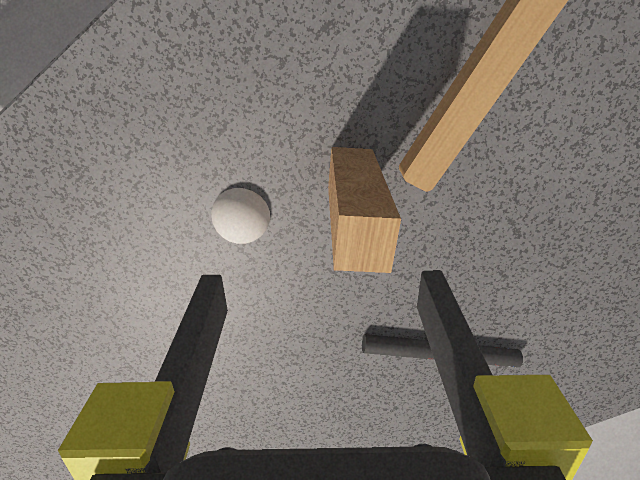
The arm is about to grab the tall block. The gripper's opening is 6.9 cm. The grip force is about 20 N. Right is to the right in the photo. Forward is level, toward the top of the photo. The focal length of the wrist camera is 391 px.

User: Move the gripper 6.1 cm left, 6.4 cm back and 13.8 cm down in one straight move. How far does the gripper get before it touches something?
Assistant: About 4.9 cm

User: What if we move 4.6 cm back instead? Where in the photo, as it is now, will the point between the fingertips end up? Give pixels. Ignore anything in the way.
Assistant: [321, 378]
